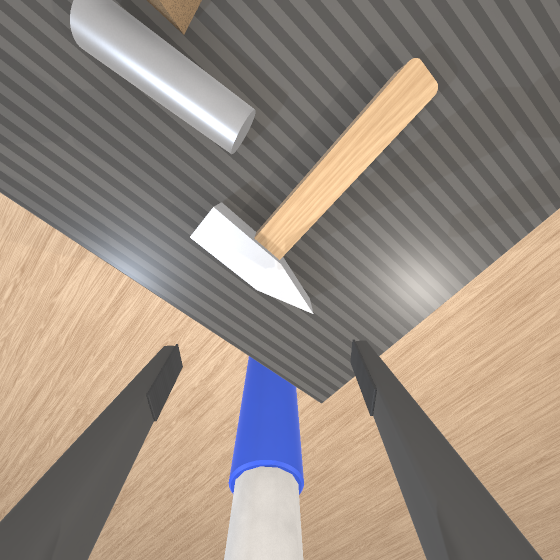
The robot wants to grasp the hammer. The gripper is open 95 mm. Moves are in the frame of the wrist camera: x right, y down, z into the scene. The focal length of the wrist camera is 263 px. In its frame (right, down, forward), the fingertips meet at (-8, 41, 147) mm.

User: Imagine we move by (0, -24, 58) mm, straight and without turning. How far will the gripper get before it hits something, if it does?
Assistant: All the way

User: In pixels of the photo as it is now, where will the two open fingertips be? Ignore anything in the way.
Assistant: (208, 303) and (330, 299)

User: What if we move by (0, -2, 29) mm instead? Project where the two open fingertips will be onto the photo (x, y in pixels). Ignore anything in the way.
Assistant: (197, 340) and (339, 336)

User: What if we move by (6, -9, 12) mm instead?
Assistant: (198, 335) and (356, 331)

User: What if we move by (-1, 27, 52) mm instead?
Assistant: (205, 371) and (331, 368)

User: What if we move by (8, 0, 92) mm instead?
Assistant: (227, 326) and (332, 323)
